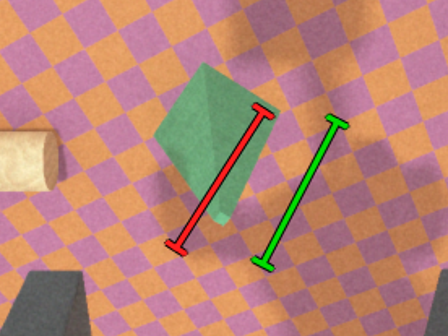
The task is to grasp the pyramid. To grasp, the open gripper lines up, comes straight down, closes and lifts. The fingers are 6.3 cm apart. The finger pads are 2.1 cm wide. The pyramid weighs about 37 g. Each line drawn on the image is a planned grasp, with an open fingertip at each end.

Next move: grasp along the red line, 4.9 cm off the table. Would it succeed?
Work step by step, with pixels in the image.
Open fingertips: (176, 248) and (263, 111)
Way in: clear.
The fingers overlap it by 2.3 cm from their tips.
Width at the pads: 1.5 cm
Once gripped, the pads press on it about 15° from head-on.
Weight: about 37 g
Center of mass: (217, 144), 0.0 cm horizontally from the middle of where it's gripped
The pads can hold that.
Answer: Yes
